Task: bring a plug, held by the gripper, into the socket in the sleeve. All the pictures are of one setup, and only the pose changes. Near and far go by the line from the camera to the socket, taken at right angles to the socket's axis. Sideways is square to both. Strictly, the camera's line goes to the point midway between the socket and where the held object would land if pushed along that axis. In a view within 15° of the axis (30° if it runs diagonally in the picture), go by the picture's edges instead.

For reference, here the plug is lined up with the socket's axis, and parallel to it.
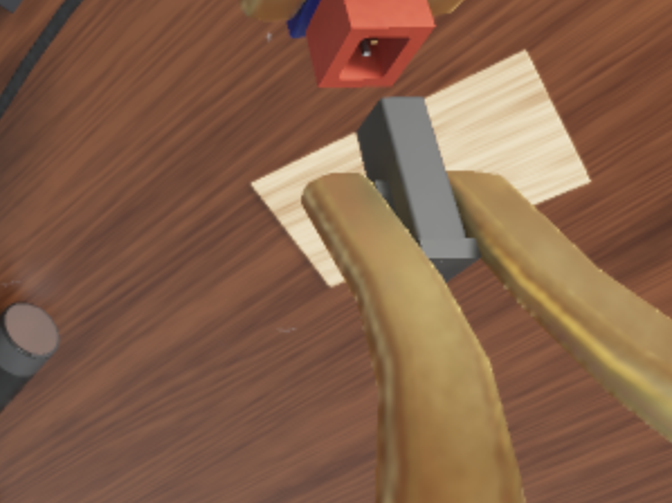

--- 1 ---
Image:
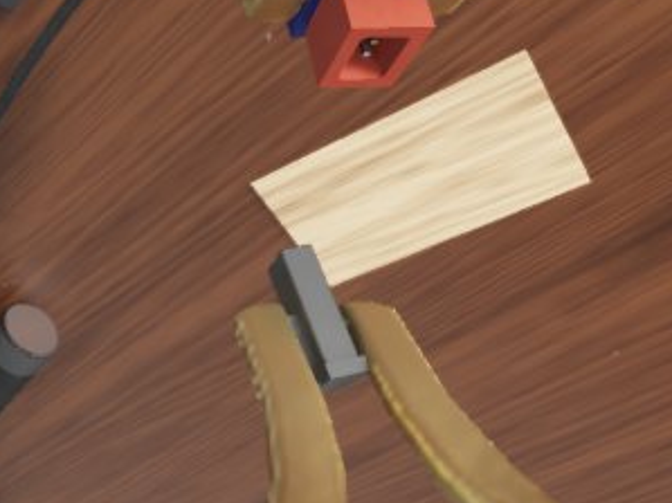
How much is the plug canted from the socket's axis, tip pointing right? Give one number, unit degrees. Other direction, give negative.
-11

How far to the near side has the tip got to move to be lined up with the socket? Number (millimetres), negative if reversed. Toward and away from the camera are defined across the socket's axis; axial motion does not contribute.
+30

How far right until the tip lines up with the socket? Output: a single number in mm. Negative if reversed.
+15
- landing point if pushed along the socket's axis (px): [274, 183]

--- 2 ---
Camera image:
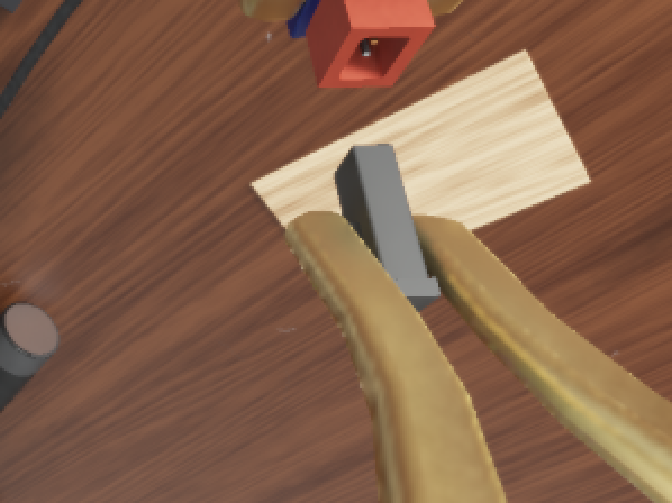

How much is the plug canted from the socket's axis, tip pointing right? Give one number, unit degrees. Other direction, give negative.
0

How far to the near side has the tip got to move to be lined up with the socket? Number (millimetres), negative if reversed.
+8

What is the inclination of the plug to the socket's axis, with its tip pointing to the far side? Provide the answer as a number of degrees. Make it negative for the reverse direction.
0

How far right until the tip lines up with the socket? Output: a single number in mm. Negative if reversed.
+4
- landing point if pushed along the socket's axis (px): [347, 100]

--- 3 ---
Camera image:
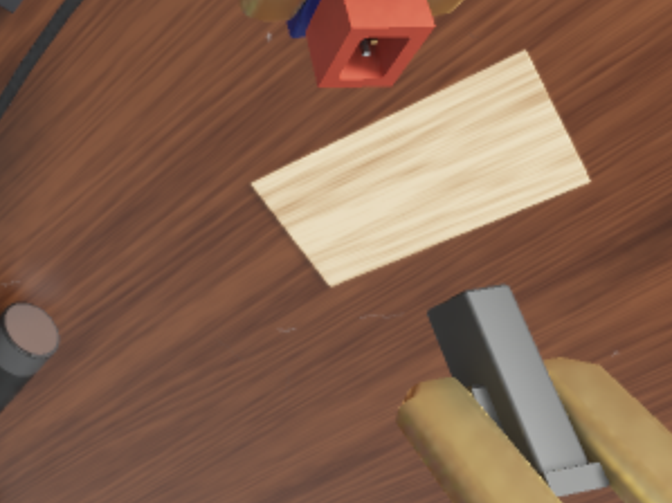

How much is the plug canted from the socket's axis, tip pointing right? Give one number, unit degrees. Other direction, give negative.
-7

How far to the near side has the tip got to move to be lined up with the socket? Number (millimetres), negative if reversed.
+4

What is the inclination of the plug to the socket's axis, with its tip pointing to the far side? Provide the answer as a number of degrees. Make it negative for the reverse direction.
-6

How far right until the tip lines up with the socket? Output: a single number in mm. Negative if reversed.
-2
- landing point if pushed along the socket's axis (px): [399, 70]
